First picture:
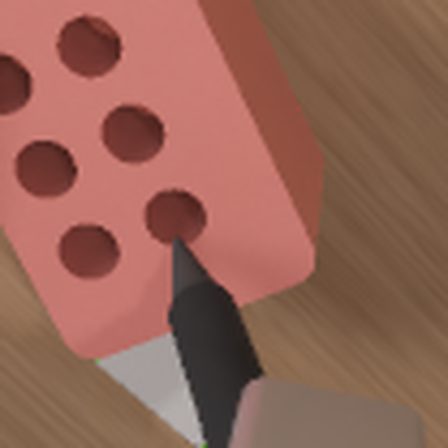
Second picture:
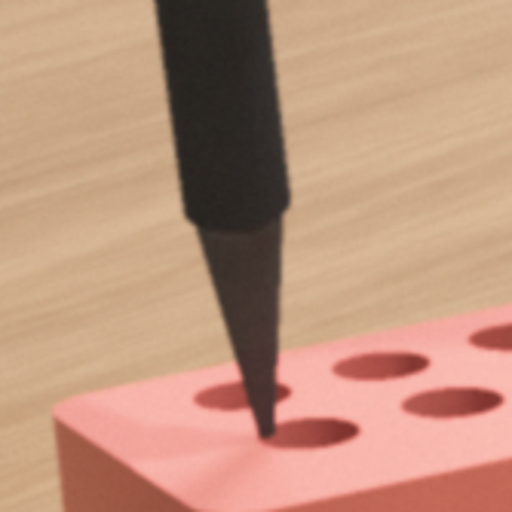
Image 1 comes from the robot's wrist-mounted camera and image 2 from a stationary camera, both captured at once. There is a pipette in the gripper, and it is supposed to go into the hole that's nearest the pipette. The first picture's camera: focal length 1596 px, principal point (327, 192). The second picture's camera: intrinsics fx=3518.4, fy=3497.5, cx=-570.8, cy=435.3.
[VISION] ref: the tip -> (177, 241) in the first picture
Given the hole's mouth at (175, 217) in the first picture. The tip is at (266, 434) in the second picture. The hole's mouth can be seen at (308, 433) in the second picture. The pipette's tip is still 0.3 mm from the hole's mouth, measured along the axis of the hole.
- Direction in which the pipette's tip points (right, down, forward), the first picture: [-0.22, -0.37, 0.90]
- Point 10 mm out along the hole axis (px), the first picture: (166, 244)
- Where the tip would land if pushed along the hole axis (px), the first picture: (177, 240)
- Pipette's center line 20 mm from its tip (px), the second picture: (241, 238)
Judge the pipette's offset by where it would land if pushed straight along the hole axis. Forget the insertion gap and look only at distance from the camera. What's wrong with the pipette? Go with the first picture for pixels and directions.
Too far from the camera.
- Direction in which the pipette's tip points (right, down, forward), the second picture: [0.23, 0.83, 0.51]
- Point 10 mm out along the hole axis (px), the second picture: (299, 324)
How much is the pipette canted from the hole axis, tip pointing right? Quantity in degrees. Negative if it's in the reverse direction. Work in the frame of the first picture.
-15
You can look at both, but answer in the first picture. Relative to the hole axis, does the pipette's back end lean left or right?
Right
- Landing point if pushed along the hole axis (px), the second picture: (267, 437)
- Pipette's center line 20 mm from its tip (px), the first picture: (198, 302)
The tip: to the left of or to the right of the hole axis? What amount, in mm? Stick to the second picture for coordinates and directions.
3.5 mm left
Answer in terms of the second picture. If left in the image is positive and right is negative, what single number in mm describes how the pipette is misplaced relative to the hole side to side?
+3.5 mm
